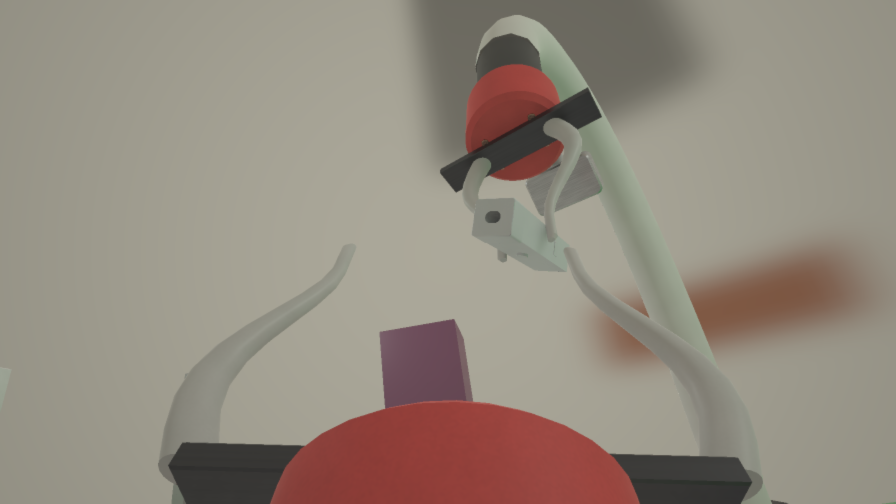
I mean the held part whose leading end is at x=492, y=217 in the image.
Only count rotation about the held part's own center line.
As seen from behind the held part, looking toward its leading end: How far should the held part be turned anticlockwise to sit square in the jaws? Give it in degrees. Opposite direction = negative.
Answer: -24.0
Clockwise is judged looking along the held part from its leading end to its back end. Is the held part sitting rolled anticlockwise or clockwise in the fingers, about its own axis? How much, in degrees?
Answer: clockwise, 24.0°
